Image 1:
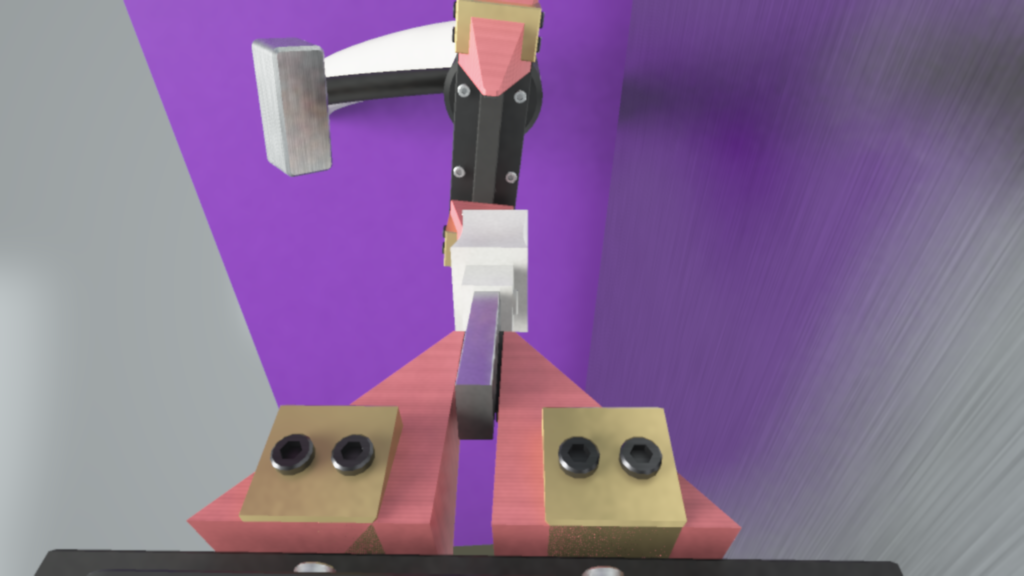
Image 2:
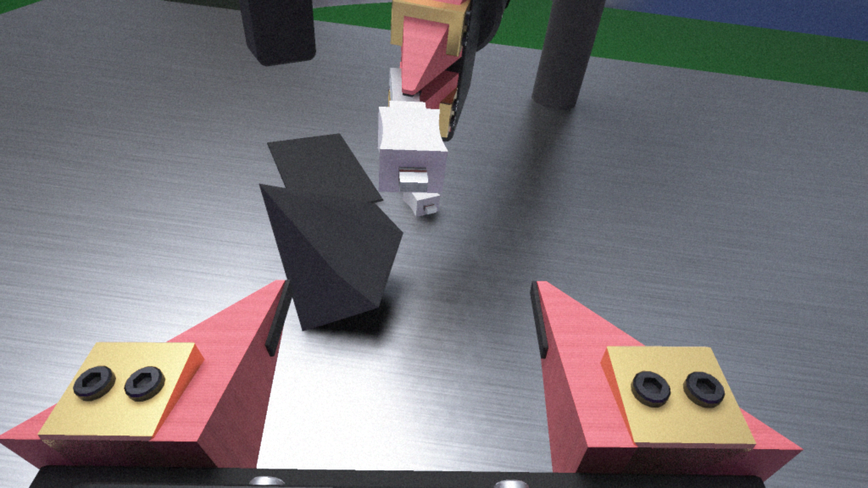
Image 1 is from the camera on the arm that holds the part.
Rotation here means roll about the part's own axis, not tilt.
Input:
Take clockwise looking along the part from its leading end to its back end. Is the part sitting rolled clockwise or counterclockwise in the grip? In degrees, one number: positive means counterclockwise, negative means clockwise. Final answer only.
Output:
0

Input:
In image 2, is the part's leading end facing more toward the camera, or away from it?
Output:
Toward

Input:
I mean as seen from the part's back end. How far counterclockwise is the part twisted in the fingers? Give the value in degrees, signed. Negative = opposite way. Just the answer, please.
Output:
0
